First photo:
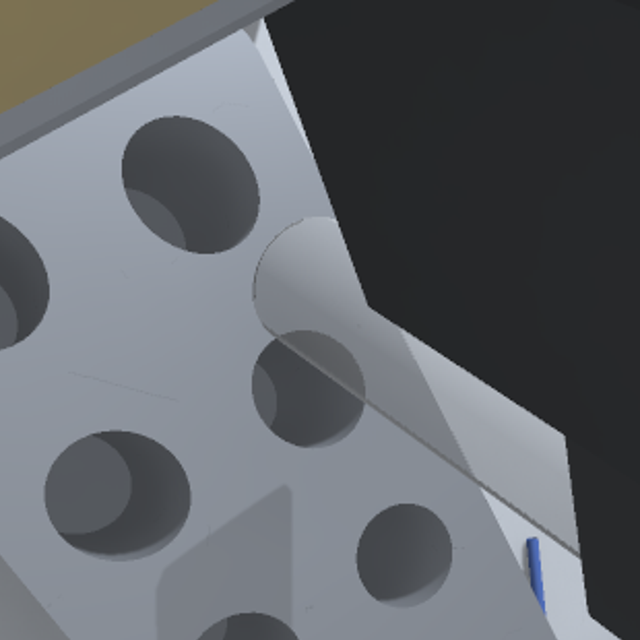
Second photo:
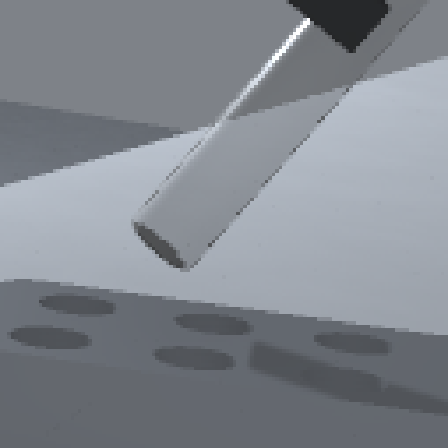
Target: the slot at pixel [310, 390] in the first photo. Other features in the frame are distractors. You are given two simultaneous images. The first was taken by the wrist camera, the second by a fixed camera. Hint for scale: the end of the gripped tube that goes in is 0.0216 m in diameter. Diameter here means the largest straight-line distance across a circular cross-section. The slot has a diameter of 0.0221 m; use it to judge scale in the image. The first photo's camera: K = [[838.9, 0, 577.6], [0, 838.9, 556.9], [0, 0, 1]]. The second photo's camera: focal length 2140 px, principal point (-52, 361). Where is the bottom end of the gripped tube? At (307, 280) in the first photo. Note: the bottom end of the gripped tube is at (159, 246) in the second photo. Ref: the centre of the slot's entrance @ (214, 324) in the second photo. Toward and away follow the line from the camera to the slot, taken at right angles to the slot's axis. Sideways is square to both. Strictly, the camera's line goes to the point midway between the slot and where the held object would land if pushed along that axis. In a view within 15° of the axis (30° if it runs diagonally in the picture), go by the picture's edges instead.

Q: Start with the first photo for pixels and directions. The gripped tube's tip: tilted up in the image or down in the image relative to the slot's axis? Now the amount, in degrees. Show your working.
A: Tip at (307, 280)
50 mm back along its center line: (525, 425)
If it were straight, that would be at (462, 218)
The difference has a component of 217.7 px down in the image
At about 8.02 px/mm, that's 217.7 / 8.02 = 27.1 mm
Its tail end leans asin(27.1 / 50) = 33° that way, so its tip points up in the image
So: 33° up

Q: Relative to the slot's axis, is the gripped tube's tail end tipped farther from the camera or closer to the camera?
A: Farther

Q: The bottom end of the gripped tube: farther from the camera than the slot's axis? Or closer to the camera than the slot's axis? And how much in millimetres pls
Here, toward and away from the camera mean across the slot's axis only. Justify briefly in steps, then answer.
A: The first photo: tip at (307, 280), slot at (310, 390)
The second photo: tip at (159, 246), slot at (214, 324)
Let g be the gap along the axis, d the offset away from the first photo's camera, and s the offset downward in the first photo
s ≈ -18.0 mm
In the first photo it looks 2.7 mm out along the axis: 0.36 g + 0.92 d + 0.14 s = 2.7
In the second photo it looks 19.7 mm out along the axis: 0.97 g + 0.23 d - 0.08 s = 19.7
Solving: g = 19.3 mm, d = -1.9 mm
So: 1.9 mm closer

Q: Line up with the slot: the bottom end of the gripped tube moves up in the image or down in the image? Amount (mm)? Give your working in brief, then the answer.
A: Tip at (307, 280), slot at (310, 390)
Gap along the axis ≈ 19.4 mm
Pushed straight in, it lands at (268, 295)
Its miss has a component of 101.9 px up in the image
Scale that way ≈ 5.66 px/mm
Offset = 101.9 / 5.66 = 18.0 mm
So: 18.0 mm down

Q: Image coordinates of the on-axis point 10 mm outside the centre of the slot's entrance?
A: (331, 387)

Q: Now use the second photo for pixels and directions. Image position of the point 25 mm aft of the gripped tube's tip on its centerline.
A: (218, 178)

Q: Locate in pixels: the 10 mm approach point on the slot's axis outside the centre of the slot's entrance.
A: (218, 289)

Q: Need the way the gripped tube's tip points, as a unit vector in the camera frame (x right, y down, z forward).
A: [-0.61, 0.72, 0.33]

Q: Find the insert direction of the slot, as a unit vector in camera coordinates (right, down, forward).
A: [-0.08, 0.96, 0.27]

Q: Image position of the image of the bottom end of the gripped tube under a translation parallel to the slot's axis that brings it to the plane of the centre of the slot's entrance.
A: (151, 313)
